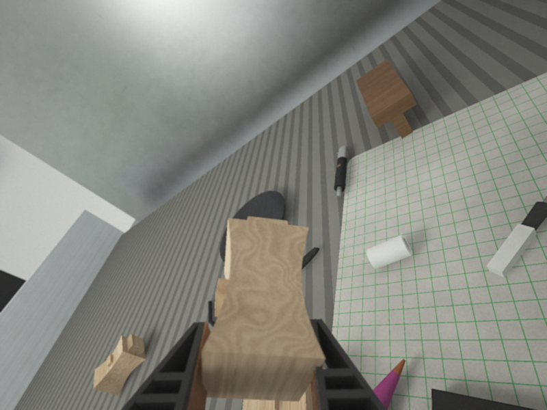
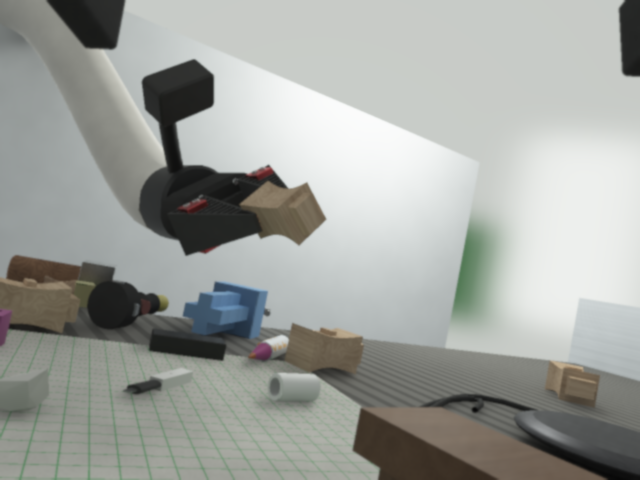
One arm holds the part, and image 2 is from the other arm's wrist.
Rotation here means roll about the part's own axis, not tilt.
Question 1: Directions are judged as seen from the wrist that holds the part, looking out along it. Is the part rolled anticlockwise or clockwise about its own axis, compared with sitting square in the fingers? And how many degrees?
11° clockwise
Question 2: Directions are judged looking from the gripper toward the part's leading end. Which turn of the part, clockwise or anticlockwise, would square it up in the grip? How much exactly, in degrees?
11° anticlockwise
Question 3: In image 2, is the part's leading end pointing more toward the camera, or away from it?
toward
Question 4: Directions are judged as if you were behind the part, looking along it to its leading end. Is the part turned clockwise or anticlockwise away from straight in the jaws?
clockwise
